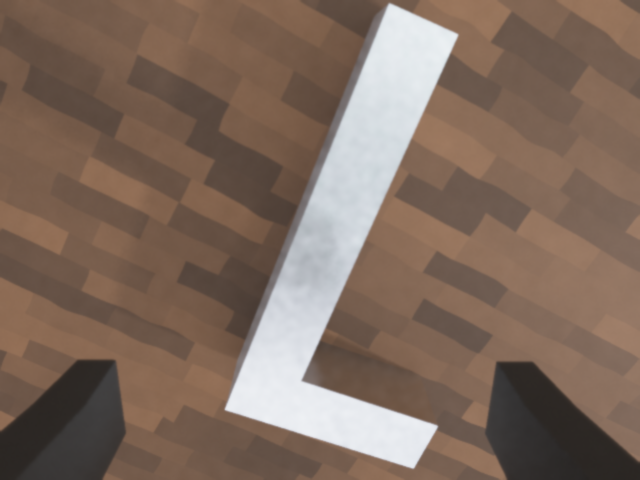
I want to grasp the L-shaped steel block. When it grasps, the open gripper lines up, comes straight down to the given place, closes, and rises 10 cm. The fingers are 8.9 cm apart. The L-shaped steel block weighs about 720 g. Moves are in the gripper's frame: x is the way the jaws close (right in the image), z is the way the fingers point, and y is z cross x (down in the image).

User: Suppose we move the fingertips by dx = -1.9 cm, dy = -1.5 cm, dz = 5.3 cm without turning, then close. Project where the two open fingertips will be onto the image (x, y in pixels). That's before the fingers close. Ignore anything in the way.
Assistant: (116, 257) and (385, 260)

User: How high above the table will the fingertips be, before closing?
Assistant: 0.7 cm

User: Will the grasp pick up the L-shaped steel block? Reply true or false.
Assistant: true
